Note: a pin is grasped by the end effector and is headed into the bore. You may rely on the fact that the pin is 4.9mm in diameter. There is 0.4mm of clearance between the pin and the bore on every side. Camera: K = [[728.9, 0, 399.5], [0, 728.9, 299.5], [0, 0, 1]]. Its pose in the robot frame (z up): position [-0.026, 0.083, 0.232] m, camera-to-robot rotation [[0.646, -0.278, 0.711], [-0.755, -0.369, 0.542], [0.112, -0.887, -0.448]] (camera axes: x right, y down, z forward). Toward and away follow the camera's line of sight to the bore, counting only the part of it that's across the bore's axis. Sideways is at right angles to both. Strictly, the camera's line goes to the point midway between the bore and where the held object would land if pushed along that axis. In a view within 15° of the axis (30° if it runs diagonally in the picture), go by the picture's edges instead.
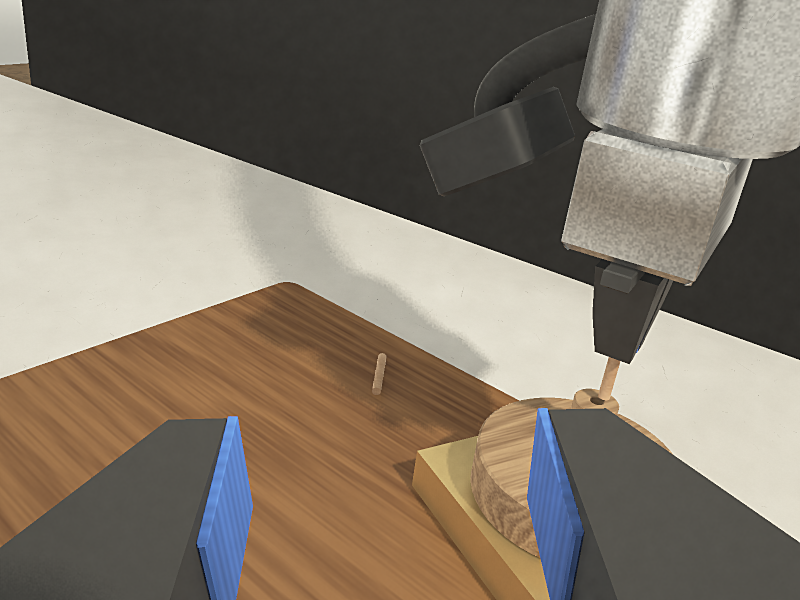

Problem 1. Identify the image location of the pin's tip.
(603, 396)
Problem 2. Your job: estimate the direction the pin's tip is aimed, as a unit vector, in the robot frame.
[0.00, 0.00, -1.00]
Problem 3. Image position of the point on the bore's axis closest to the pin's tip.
(598, 396)
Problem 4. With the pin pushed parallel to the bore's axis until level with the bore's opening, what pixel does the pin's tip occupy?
(602, 401)
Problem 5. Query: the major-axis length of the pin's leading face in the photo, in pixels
12
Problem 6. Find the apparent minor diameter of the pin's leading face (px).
6
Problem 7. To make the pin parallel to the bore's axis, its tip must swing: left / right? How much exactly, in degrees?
0°
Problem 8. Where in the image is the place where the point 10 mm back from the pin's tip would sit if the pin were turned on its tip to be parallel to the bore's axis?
(609, 376)
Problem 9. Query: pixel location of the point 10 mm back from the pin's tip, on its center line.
(609, 376)
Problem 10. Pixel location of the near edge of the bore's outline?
(595, 404)
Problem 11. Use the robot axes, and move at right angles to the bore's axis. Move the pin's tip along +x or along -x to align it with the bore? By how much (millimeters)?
1 mm -x
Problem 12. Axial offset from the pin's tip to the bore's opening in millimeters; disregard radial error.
2 mm
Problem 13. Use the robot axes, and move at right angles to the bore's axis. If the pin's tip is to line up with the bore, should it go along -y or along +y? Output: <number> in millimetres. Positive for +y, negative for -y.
2
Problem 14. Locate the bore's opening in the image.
(596, 400)
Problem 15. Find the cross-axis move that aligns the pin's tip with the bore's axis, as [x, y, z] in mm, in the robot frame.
[-1.5, 1.9, 0.0]
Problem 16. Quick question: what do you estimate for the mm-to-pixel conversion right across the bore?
2.5
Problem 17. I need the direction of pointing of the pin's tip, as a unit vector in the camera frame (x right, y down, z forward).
[-0.11, 0.89, 0.45]
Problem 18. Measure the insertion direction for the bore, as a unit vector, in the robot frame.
[0.00, 0.00, -1.00]
